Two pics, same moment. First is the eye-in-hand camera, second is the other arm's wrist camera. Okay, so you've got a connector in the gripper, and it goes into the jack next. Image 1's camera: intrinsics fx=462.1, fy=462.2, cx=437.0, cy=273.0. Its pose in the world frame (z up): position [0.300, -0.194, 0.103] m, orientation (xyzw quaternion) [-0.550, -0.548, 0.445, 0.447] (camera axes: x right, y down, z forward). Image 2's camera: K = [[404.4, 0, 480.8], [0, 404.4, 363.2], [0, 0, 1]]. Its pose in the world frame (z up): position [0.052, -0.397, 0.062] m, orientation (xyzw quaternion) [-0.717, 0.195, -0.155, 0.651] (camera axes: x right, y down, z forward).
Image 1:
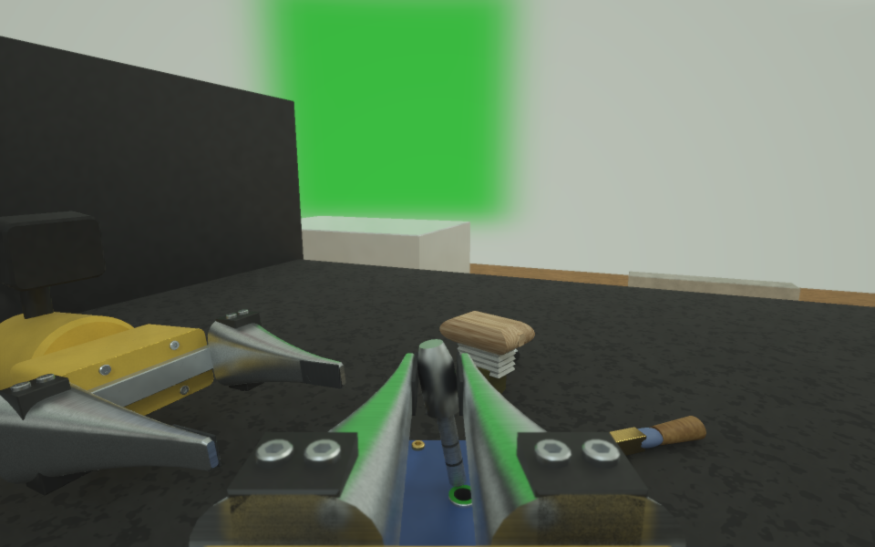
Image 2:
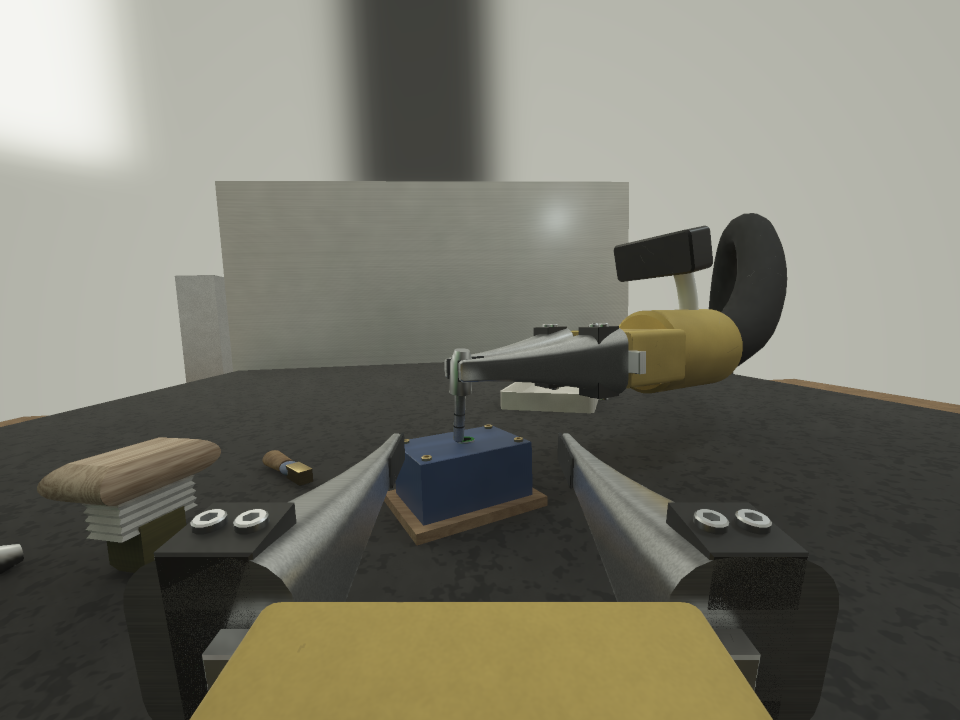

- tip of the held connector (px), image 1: (458, 483)
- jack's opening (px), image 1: (463, 494)
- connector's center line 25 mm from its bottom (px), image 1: (446, 421)
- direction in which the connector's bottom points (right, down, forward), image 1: [0.18, 0.96, 0.20]
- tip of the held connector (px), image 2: (458, 440)
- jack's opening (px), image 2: (465, 439)
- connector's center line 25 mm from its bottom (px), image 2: (460, 400)
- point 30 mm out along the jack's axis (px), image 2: (463, 389)
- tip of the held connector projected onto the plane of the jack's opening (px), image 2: (458, 441)
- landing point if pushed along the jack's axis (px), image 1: (458, 484)
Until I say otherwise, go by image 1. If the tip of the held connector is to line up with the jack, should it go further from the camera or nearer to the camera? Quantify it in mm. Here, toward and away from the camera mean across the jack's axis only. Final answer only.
5.4 mm nearer
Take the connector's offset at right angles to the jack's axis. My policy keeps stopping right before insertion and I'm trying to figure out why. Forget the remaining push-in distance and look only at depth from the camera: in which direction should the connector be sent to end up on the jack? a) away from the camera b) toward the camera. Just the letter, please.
b
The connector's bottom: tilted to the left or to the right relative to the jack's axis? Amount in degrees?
10° right
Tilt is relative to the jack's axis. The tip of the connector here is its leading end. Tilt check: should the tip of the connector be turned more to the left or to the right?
left
